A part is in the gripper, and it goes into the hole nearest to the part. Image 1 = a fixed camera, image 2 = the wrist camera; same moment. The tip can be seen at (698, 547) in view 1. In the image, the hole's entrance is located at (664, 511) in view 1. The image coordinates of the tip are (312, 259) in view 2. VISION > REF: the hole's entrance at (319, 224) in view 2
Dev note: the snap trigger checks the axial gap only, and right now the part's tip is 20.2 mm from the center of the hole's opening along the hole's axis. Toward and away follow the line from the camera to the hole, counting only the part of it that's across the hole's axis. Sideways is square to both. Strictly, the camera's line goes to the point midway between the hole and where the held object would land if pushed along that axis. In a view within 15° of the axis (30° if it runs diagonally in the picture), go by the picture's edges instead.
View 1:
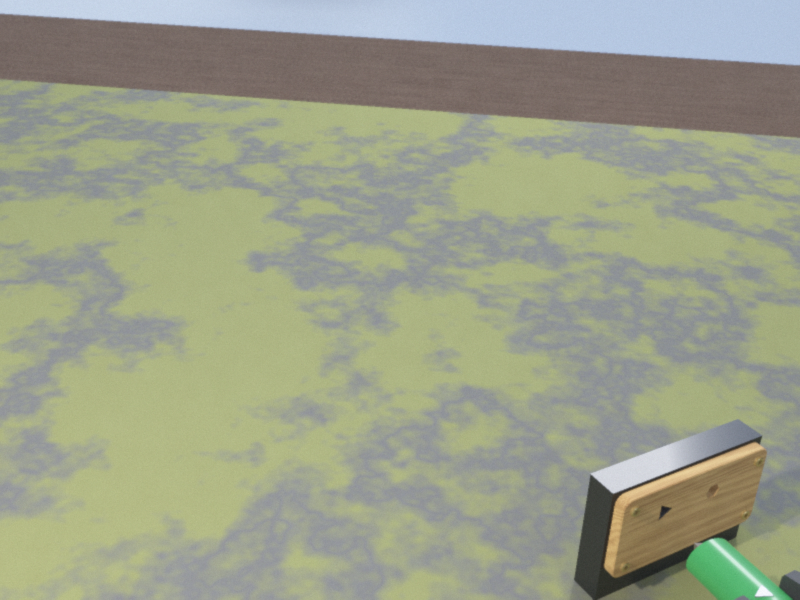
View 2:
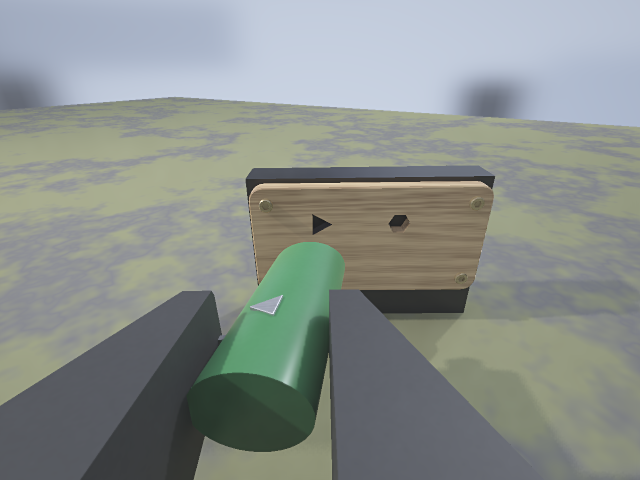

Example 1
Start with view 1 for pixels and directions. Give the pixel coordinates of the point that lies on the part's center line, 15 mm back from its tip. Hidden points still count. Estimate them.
(724, 571)

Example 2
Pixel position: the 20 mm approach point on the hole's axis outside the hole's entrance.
(701, 543)

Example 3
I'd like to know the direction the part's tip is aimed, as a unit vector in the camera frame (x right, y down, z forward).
[-0.36, -0.36, 0.86]

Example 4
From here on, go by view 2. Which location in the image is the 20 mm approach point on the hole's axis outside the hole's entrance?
(318, 254)

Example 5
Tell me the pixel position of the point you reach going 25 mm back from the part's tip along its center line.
(291, 309)

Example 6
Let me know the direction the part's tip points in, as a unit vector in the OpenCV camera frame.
[0.15, -0.37, 0.92]

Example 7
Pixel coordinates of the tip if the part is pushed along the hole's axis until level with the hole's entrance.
(314, 228)

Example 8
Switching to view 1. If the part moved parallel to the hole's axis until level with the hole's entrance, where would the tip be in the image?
(660, 515)

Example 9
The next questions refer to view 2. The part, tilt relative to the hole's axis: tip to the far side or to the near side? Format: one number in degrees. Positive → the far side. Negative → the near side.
+5

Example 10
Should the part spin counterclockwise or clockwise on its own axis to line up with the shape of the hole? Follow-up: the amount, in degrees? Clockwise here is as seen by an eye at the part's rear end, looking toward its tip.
Clockwise, 11°

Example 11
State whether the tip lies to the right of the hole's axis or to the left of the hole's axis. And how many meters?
Left, 0.0016 m

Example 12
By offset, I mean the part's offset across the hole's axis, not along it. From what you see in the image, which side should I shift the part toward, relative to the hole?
The right

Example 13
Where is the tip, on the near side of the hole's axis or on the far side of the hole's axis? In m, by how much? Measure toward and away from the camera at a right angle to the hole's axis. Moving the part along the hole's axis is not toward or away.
Far side, 0.0013 m

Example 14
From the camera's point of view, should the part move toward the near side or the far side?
Toward the near side.
